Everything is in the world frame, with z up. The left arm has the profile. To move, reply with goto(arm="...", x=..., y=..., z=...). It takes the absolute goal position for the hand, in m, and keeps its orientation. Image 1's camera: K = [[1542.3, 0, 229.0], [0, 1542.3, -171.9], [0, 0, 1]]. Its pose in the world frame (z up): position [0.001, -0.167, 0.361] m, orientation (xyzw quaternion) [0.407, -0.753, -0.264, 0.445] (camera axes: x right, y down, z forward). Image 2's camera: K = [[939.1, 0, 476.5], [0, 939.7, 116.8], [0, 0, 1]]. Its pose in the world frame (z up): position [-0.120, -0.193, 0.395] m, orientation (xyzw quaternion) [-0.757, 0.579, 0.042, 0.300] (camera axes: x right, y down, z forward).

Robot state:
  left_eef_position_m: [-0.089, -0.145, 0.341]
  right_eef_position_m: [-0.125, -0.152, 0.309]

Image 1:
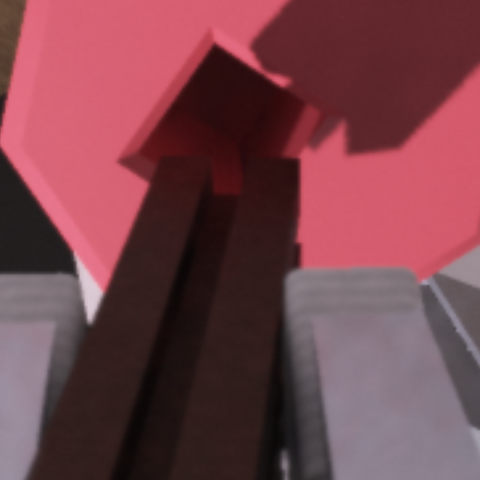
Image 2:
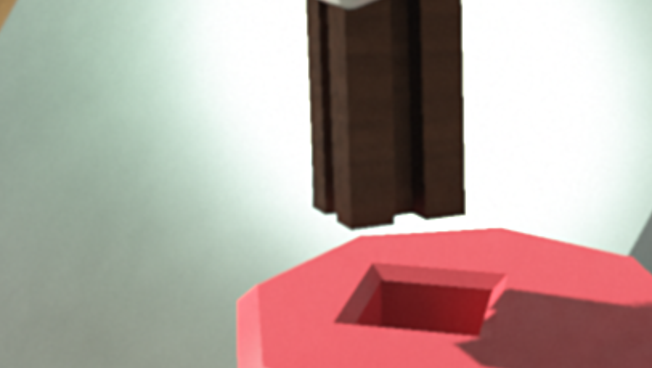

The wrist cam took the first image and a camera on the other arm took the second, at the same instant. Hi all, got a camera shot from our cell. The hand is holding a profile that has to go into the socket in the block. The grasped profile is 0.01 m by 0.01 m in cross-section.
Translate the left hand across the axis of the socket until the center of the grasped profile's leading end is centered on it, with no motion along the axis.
goto(arm="left", x=-0.087, y=-0.147, z=0.339)
